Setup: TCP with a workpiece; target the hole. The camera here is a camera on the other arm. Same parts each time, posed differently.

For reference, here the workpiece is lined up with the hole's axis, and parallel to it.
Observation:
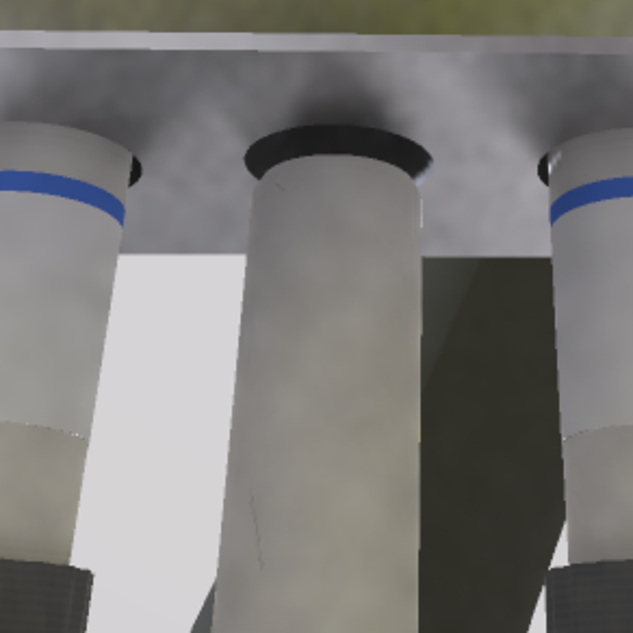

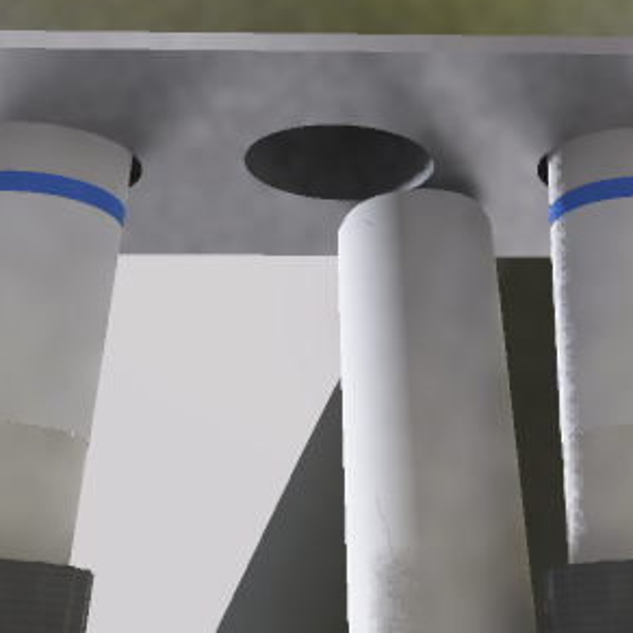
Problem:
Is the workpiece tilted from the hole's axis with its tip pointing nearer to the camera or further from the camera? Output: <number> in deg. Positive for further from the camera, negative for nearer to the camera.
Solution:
4
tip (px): (414, 219)
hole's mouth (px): (339, 164)

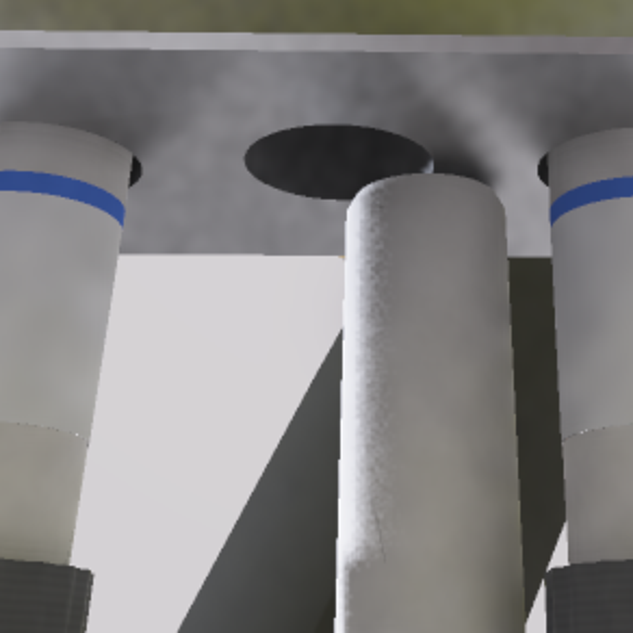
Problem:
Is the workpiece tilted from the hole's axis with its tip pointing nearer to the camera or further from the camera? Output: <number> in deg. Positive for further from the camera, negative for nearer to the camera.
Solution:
0
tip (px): (426, 201)
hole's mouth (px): (339, 164)
